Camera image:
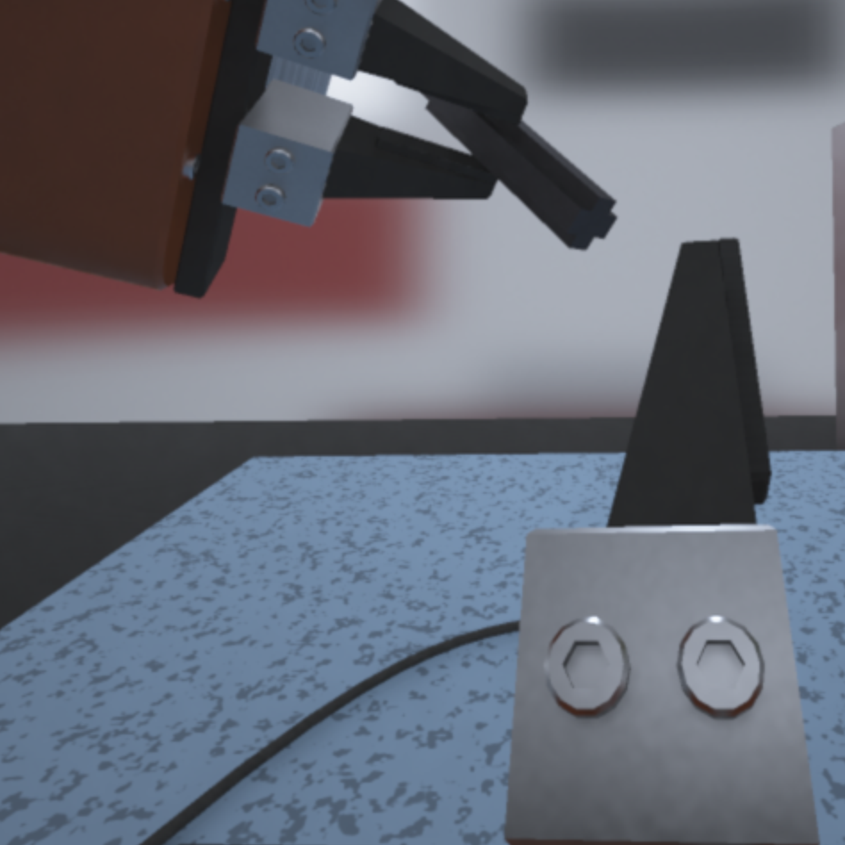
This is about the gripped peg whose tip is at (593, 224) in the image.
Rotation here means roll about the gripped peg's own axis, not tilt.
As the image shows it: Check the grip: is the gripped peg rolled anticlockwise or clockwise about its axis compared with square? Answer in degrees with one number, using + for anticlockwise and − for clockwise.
-11
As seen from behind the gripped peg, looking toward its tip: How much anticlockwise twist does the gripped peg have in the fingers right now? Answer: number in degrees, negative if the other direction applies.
+11
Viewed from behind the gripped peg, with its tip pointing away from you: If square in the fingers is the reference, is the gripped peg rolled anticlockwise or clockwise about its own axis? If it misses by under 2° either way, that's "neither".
Anticlockwise
